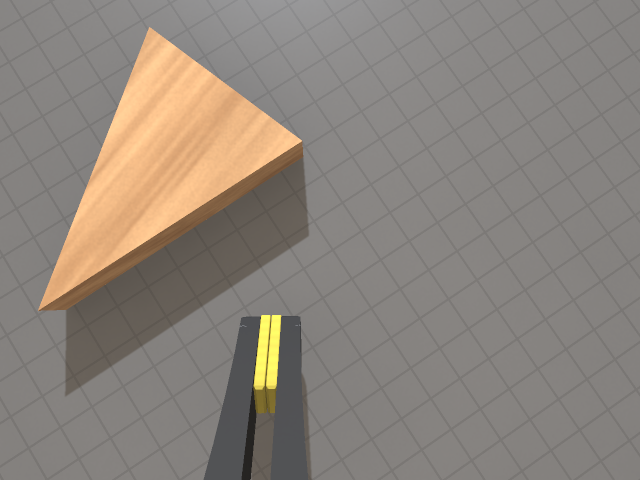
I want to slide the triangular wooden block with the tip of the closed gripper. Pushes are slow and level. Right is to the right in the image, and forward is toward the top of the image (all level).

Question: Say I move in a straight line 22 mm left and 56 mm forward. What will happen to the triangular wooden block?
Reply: It slides, and turns counterclockwise by about 35° (seen from above).
